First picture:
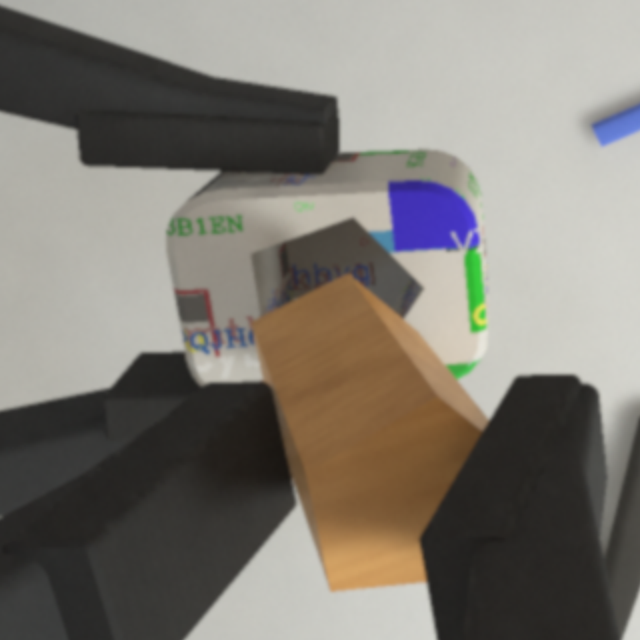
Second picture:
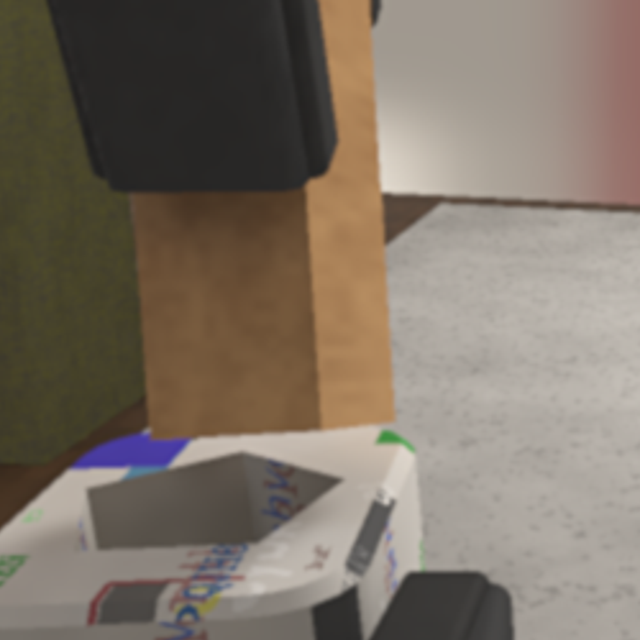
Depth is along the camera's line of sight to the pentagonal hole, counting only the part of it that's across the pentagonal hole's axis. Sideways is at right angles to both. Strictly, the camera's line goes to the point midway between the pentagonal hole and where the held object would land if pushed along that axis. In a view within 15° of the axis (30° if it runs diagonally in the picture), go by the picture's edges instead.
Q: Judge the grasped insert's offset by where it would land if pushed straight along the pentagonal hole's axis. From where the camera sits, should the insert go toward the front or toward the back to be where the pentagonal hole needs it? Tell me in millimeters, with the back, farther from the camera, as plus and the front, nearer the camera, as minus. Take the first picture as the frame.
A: -6 mm
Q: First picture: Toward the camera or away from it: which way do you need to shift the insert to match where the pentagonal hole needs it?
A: Toward
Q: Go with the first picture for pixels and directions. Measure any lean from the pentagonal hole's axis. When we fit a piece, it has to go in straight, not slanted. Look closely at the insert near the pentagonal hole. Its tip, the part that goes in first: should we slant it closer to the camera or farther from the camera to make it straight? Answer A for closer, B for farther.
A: A
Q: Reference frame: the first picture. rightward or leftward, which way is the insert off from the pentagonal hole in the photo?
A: rightward
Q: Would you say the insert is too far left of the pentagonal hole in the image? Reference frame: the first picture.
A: No
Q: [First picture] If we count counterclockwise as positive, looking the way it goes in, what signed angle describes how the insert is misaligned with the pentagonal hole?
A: 2°
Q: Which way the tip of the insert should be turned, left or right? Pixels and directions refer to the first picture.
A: It should be turned to the right.
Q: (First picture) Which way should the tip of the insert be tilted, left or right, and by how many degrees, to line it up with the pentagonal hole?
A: Right, 15 degrees
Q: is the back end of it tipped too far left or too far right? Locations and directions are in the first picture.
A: right
